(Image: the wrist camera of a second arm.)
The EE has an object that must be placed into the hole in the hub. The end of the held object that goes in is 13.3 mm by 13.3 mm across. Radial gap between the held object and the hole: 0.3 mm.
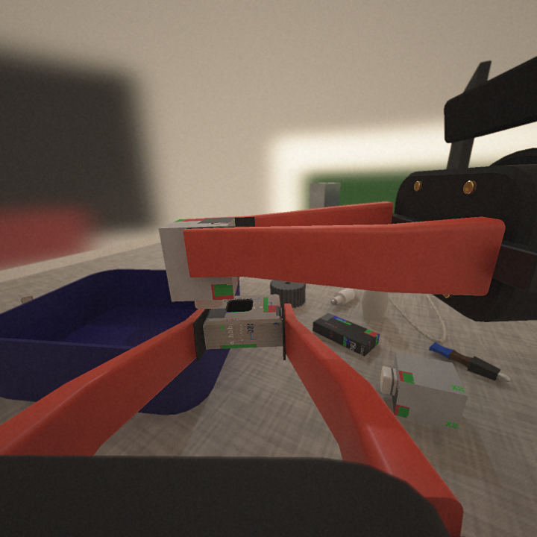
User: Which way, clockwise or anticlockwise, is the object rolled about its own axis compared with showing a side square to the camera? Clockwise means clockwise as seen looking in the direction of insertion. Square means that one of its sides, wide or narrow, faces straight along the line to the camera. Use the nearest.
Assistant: clockwise
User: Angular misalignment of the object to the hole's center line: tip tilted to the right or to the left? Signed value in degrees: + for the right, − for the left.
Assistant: 0
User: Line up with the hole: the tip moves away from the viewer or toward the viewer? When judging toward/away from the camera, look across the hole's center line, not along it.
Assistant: away
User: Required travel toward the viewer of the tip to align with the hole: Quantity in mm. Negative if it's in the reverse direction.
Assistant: -11.4
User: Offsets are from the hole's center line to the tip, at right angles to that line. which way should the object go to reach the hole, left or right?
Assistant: right
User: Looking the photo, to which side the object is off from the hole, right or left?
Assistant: Left
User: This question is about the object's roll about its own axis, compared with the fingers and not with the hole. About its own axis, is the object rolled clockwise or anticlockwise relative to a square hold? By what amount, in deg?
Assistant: 0°
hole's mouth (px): (239, 305)
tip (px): (210, 302)
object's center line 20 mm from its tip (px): (206, 265)
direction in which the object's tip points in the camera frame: [0.04, 0.94, 0.33]
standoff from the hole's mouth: 9.2 mm
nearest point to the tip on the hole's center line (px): (238, 290)
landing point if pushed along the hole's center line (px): (212, 318)
